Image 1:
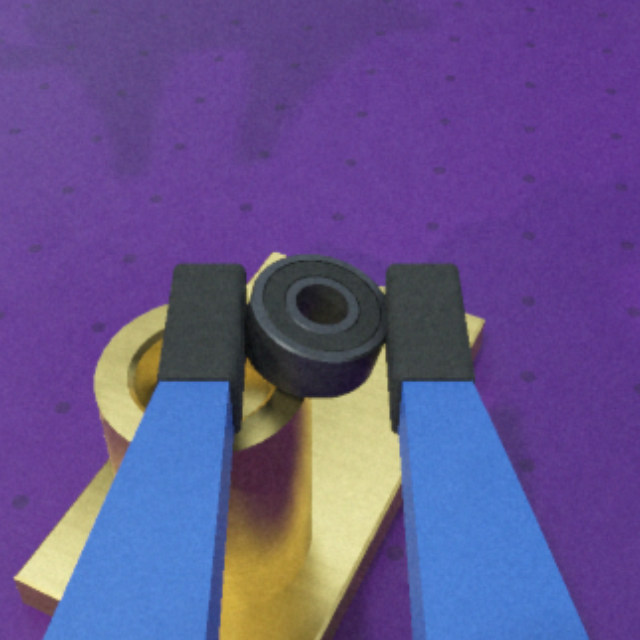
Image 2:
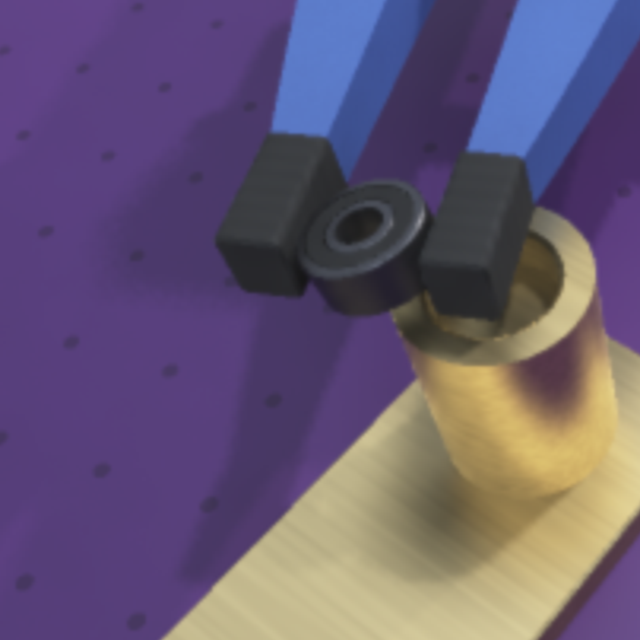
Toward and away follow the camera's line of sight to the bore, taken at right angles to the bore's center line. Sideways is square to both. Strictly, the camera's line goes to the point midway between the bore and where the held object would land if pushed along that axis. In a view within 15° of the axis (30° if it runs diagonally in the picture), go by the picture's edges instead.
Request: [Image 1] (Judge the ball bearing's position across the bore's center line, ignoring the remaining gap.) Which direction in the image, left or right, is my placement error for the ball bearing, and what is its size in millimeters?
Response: Right, 13.8 mm
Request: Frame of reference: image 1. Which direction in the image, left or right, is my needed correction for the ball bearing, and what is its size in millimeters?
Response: Left, 13.8 mm
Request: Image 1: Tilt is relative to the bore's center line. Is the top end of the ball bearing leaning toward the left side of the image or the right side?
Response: Right side
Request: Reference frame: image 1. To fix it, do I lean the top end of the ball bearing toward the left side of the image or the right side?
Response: Left side
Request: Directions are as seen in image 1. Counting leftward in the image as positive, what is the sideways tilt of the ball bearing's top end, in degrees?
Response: -12°
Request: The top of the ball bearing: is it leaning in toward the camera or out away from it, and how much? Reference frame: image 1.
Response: In toward the camera, 5 degrees
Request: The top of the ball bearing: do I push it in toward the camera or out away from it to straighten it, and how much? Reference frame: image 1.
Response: Out away from the camera, 5 degrees
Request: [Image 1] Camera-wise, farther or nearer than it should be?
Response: Farther
